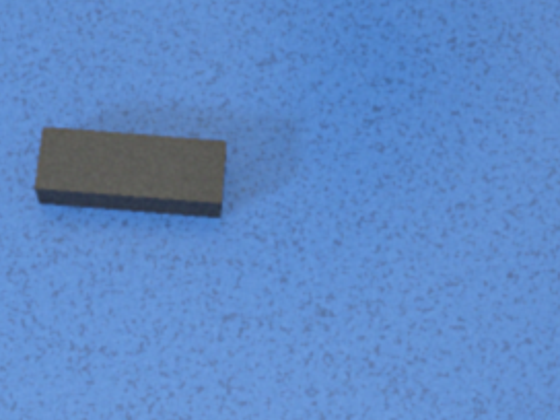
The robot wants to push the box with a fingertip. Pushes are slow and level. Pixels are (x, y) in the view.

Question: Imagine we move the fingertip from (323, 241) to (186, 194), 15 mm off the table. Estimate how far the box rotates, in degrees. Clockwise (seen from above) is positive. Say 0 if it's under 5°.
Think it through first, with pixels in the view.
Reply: In the view, it goes mostly left.
The center of mass is at (132, 172).
The push's line passes through the center of mass.
Pushing left, through the center of mass, slides it with almost no turn.
Answer: 0
